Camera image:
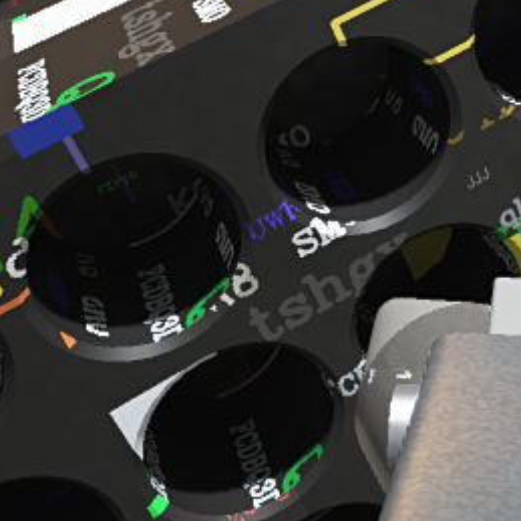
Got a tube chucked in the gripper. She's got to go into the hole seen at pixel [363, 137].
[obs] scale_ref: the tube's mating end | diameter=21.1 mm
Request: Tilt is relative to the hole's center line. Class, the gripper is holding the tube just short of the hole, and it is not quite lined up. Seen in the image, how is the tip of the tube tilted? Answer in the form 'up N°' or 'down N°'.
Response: down 4°
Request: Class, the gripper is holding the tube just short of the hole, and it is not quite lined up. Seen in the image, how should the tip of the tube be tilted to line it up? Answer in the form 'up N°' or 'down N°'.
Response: up 4°
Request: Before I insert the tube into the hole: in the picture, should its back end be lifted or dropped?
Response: Dropped
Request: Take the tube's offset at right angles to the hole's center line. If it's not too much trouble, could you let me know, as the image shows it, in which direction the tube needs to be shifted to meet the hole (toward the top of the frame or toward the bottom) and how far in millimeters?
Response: Toward the top of the frame, 19.0 mm
